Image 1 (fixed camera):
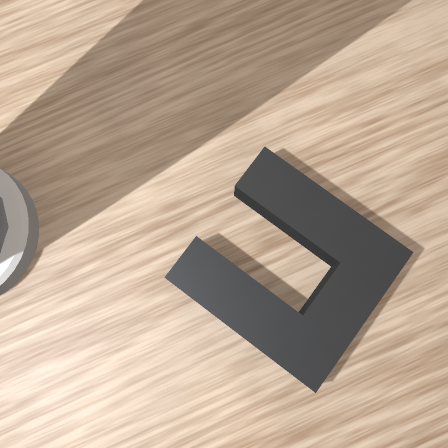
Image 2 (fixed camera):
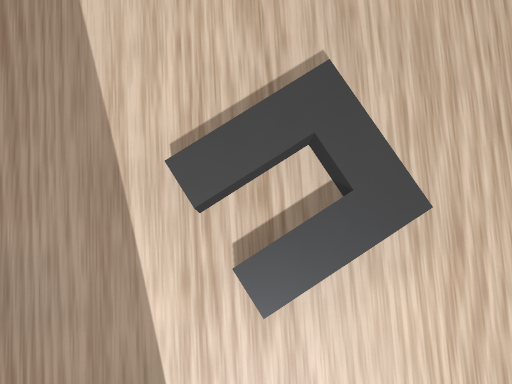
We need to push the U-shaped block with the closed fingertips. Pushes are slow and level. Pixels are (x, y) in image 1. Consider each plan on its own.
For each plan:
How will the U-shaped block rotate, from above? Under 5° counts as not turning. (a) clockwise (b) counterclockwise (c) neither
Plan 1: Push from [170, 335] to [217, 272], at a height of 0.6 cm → a
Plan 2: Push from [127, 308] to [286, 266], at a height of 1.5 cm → a
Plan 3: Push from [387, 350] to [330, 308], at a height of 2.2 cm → c
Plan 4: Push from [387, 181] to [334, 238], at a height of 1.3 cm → c
